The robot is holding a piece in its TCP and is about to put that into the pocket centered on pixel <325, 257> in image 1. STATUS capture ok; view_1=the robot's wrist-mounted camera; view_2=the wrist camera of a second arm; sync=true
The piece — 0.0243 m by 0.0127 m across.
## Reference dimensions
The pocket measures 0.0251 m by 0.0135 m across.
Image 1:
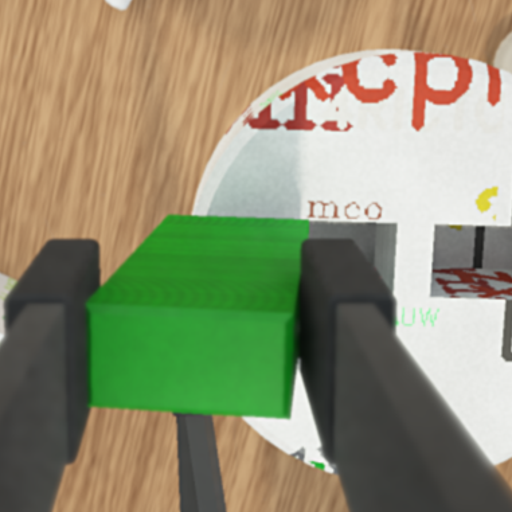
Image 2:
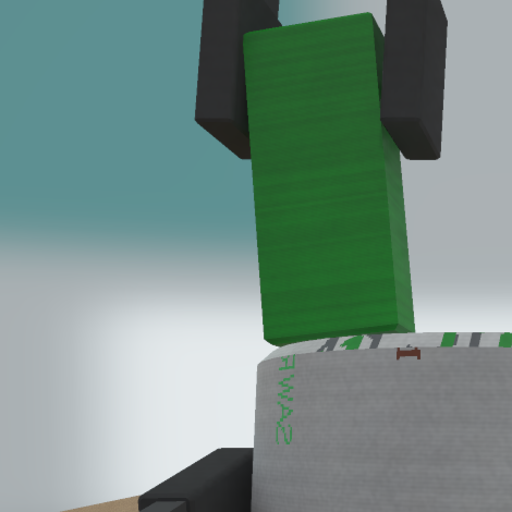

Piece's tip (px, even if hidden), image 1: [237, 251]
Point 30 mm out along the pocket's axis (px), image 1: [345, 304]
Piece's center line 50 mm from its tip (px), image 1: [196, 342]
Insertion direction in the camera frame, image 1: [0.03, -0.17, 0.99]
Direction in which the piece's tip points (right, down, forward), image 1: [0.14, -0.17, 0.98]
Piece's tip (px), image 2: [342, 341]
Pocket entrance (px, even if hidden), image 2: [424, 367]
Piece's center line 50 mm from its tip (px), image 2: [321, 78]
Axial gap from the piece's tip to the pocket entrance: 5 mm
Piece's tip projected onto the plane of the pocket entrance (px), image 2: [341, 368]
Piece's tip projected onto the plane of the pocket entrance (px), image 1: [237, 245]

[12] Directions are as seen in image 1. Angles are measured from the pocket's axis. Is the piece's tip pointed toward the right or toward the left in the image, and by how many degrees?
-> Toward the right, 7°

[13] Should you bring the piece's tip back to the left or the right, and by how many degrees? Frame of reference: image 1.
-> The left, 7°

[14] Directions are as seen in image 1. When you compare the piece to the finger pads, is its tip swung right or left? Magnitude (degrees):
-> Right, 8 deg

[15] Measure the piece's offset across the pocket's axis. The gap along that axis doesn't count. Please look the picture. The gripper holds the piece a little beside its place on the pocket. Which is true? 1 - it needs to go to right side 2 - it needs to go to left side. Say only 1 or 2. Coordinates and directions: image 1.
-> 1

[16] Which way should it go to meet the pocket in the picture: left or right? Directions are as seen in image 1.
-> Right

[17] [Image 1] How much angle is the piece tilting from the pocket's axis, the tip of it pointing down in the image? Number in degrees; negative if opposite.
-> 0

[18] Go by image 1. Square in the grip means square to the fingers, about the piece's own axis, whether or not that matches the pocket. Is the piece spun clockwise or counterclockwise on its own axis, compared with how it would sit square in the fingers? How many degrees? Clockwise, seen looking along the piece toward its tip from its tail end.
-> Clockwise, 1 deg

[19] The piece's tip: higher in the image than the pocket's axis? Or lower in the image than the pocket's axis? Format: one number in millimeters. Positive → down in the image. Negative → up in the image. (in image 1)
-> -2
